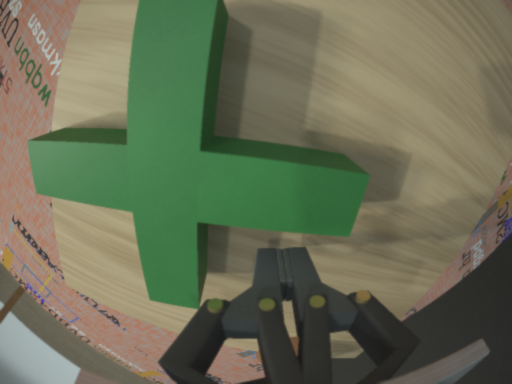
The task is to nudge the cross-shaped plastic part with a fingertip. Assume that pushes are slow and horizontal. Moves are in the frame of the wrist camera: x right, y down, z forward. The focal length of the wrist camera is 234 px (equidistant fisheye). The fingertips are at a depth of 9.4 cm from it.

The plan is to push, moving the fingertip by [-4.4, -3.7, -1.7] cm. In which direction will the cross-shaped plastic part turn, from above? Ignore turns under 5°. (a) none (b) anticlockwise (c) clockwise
a
